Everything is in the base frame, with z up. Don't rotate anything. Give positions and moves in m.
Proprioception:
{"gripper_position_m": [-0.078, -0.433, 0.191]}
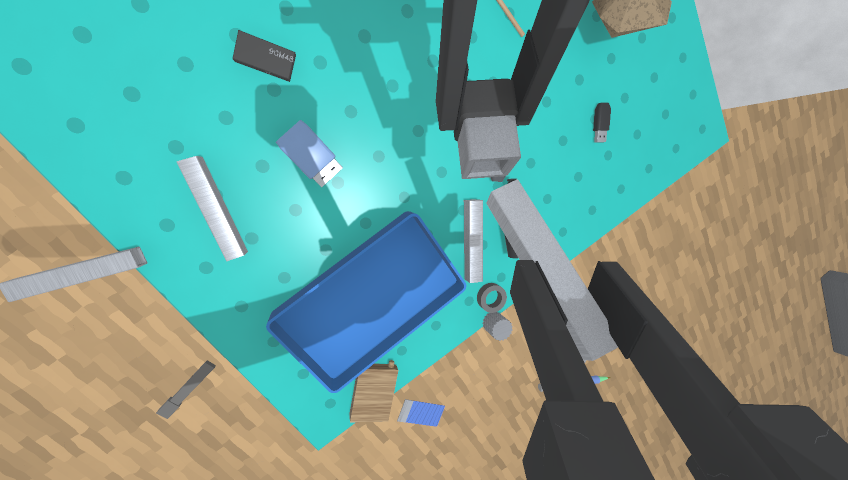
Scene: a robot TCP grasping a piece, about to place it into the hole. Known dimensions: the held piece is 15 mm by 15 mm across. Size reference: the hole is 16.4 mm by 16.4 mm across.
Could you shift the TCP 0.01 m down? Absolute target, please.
[-0.078, -0.433, 0.181]
